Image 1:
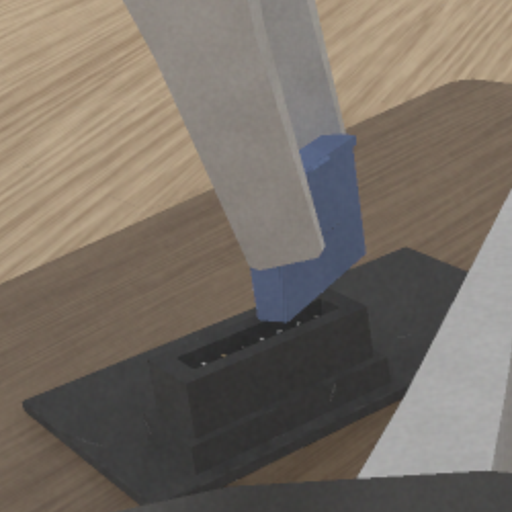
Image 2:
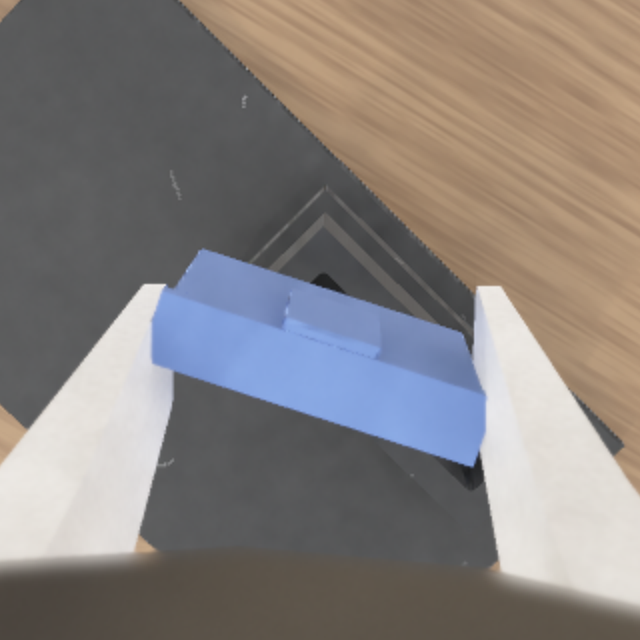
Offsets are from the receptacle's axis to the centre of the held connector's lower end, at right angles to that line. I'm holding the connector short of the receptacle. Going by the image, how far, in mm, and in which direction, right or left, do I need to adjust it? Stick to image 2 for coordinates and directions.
9.0 mm, right
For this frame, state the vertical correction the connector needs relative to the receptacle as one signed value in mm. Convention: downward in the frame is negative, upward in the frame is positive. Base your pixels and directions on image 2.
-9.4 mm
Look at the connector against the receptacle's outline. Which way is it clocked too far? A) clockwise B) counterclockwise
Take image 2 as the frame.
B
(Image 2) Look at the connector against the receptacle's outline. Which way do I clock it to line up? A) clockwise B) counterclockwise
A
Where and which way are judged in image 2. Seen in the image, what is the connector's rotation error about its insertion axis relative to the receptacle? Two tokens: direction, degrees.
anticlockwise 27
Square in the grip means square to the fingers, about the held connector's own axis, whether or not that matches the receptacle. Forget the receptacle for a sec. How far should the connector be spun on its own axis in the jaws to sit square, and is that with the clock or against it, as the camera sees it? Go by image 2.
18 degrees against the clock
